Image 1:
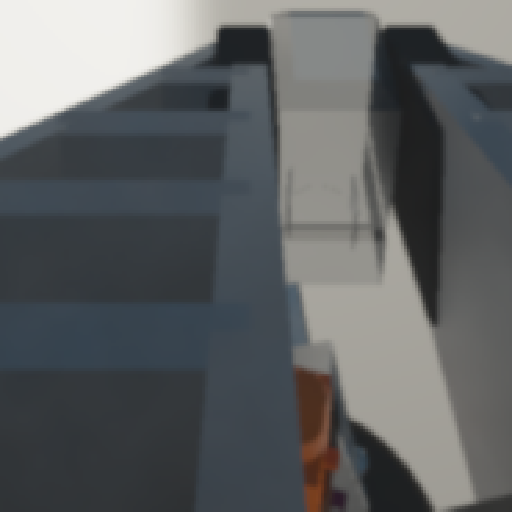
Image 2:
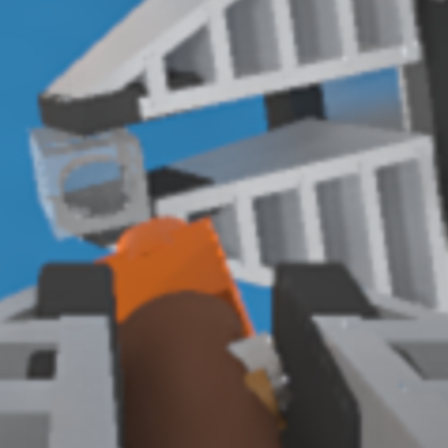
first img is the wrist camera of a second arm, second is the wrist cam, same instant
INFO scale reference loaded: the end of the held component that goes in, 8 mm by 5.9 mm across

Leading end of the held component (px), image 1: [301, 405]
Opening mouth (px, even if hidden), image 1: [320, 225]
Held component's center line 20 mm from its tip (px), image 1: [303, 463]
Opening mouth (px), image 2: [98, 189]
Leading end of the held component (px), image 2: [156, 247]
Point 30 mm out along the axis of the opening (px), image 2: [145, 258]
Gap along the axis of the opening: 0.0305 m
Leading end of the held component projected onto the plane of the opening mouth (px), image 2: [105, 180]
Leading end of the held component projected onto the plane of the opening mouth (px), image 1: [311, 235]

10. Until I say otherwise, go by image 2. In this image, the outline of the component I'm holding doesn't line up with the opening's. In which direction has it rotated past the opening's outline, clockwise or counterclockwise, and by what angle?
Counterclockwise, 13°.

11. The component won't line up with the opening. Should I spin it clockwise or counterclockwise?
Spin it 13° clockwise.

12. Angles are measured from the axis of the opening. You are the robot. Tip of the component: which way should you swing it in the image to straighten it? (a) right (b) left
b

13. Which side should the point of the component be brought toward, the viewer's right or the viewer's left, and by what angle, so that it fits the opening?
The viewer's left, 8°

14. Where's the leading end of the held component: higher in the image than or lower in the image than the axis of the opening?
Higher

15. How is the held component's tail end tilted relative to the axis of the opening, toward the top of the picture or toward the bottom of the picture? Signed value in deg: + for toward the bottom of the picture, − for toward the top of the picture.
4

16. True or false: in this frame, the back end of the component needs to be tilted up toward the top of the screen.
True

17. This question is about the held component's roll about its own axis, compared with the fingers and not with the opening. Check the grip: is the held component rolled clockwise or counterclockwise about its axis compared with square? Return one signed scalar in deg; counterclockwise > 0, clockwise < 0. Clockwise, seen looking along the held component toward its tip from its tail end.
22
